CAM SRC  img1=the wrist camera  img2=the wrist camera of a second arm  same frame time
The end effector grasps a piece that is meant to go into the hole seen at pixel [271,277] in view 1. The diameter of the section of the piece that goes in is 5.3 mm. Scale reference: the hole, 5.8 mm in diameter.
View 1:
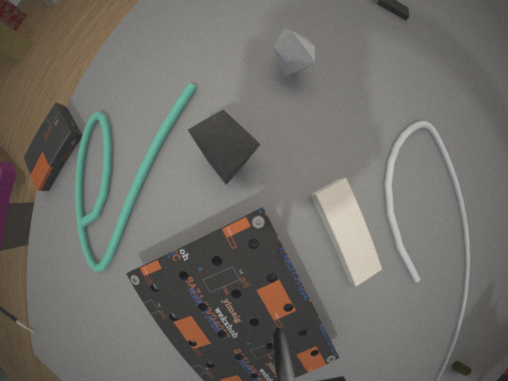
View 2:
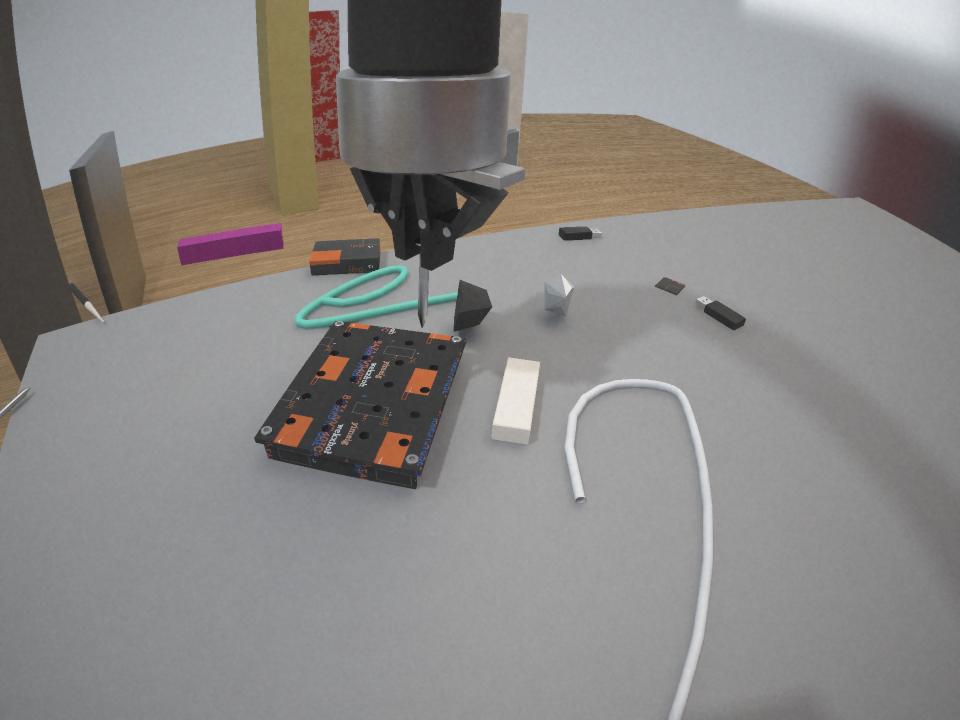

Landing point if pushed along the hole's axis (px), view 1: [271, 293]
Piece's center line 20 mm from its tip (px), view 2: [423, 295]
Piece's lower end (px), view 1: [277, 327]
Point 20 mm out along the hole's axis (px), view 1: [275, 294]
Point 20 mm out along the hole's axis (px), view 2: [433, 340]
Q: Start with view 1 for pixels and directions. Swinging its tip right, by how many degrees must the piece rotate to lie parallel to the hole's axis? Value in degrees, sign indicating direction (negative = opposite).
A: 0
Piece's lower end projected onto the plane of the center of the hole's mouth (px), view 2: [423, 375]
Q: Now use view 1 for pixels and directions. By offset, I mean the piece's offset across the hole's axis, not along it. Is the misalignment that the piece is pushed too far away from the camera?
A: Yes
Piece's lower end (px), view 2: [422, 327]
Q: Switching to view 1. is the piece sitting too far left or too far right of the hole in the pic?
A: too far left
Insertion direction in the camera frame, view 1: [0.00, 0.01, 1.00]
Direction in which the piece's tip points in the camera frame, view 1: [0.02, 0.10, 1.00]
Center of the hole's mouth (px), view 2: [433, 367]
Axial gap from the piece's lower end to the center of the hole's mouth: 0.0333 m
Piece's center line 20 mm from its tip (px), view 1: [282, 356]
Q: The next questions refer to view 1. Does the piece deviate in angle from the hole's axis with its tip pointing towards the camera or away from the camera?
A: Away
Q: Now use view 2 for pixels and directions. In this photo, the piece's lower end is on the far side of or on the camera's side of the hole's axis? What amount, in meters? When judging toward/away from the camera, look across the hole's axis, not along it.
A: 0.0072 m to the camera's side
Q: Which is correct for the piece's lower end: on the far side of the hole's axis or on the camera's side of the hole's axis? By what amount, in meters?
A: 0.0072 m to the camera's side
